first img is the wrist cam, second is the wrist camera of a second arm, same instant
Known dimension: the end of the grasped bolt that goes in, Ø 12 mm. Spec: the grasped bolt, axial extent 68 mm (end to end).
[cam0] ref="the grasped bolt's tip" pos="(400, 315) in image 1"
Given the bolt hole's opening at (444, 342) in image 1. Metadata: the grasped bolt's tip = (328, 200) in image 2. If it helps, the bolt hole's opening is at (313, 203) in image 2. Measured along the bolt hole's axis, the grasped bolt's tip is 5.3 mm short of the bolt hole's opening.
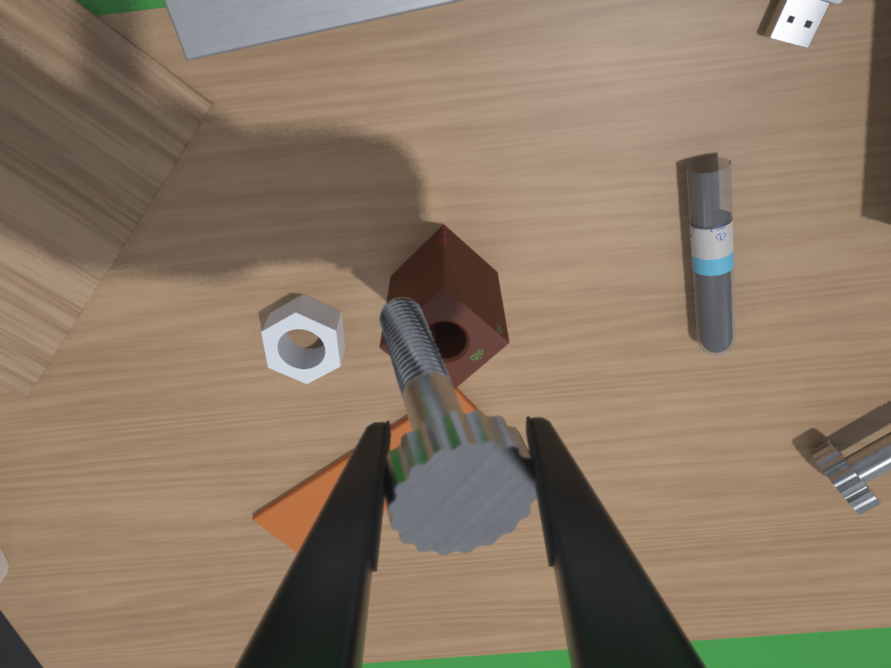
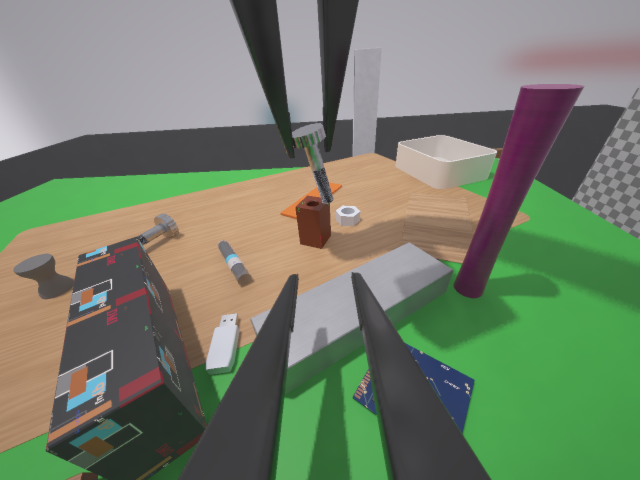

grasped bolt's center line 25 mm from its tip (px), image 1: (419, 368)
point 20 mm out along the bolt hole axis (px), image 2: (311, 184)
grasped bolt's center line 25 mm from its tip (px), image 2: (320, 177)
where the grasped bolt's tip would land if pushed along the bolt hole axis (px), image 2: (328, 205)
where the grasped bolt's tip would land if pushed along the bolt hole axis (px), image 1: (401, 305)
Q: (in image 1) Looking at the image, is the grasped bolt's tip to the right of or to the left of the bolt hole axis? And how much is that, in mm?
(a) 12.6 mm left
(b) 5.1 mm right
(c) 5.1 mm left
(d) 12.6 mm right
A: a
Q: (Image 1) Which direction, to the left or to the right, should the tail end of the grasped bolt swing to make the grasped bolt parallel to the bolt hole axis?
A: left
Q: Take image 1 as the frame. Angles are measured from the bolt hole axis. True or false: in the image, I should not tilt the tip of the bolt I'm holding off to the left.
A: True
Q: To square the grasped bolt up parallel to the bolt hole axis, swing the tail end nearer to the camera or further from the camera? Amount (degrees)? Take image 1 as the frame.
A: 0°
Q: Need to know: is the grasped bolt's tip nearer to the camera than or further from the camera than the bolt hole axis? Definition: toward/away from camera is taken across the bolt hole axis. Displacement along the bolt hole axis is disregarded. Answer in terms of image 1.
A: nearer
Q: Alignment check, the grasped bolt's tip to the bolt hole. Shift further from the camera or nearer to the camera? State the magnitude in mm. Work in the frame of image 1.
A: 11.1 mm further
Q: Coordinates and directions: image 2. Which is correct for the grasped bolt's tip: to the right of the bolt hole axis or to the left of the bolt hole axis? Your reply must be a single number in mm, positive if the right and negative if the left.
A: +15.1
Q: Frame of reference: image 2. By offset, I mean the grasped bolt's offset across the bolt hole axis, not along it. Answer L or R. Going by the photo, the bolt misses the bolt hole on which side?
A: R
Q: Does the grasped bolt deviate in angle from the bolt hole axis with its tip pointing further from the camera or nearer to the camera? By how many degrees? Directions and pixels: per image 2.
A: 3° further
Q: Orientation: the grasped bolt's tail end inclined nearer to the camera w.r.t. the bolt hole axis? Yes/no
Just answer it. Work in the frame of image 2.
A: yes
